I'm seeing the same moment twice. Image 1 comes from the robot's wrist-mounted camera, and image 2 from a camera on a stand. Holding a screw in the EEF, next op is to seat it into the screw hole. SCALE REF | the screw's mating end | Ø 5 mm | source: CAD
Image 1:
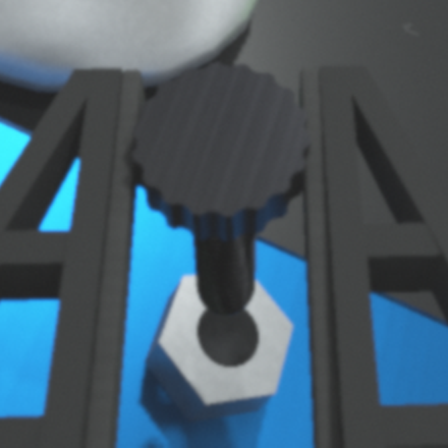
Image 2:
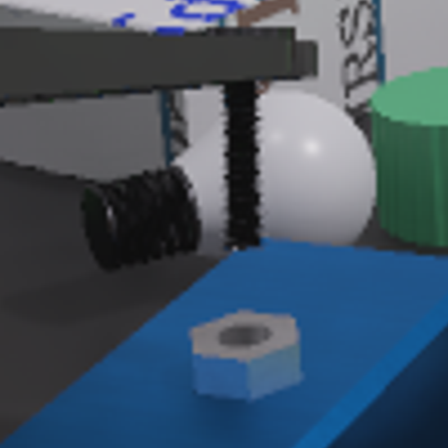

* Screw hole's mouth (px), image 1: (228, 333)
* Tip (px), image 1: (226, 288)
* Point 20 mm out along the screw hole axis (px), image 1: (313, 233)
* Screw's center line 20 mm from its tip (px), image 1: (222, 162)
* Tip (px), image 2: (243, 248)
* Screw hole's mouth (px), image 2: (244, 335)
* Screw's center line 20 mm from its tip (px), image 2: (240, 62)
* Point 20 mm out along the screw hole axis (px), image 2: (228, 160)
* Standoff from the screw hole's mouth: 9 mm
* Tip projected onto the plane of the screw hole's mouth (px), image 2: (250, 322)
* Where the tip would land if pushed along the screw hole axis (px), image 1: (194, 328)
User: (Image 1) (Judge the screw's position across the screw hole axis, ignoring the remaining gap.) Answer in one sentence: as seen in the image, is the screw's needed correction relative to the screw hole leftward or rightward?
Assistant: Its needed correction is rightward.
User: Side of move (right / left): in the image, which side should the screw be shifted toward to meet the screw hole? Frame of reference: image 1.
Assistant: Right
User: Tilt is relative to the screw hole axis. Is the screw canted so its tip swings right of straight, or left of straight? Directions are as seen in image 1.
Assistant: Right
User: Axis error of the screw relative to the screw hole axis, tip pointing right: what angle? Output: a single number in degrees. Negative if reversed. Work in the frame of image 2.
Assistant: -4
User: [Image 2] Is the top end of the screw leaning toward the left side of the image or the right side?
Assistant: Right side
